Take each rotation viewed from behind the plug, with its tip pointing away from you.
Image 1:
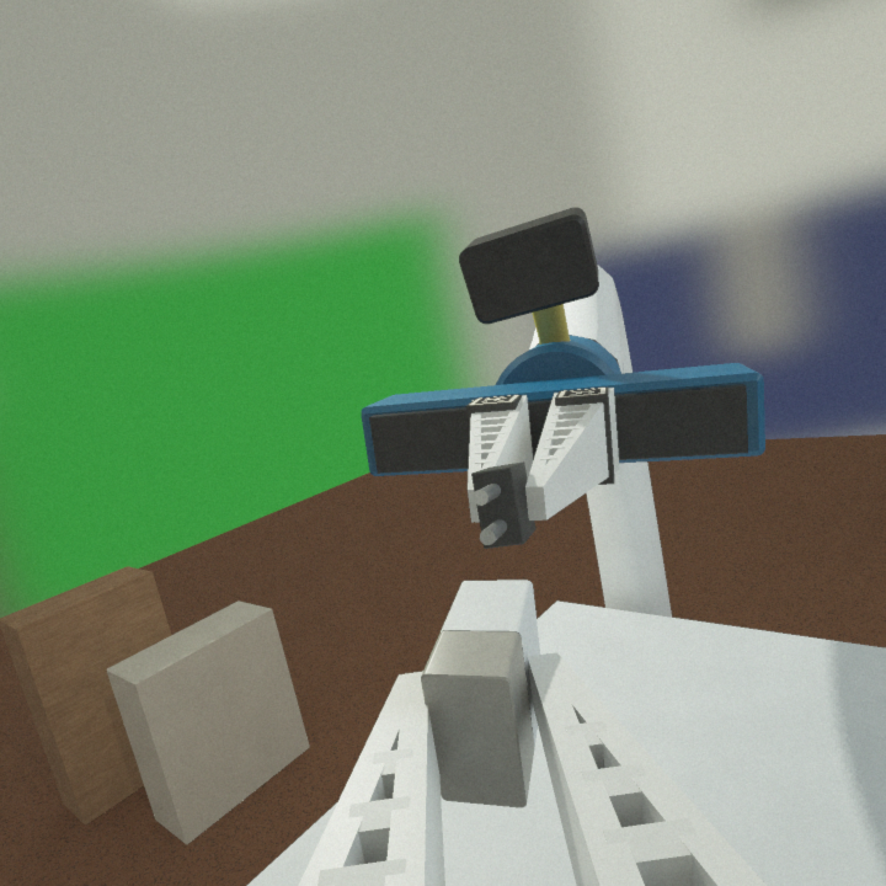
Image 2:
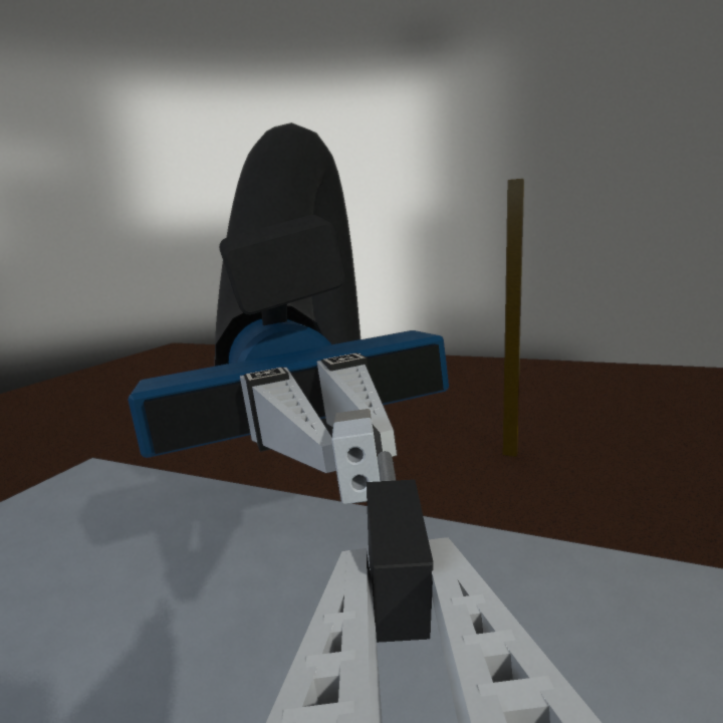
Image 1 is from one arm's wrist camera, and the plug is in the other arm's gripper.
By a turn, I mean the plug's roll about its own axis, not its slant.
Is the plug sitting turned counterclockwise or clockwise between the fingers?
Clockwise
